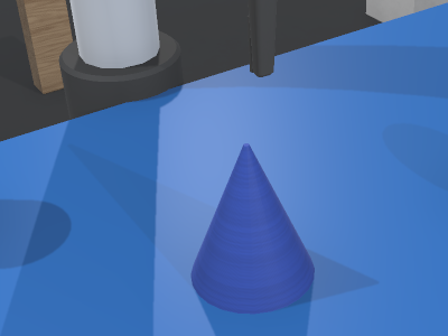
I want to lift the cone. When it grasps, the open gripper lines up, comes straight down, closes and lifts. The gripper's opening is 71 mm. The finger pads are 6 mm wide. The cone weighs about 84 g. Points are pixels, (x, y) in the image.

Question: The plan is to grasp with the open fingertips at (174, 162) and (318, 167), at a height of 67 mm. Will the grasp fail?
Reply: No
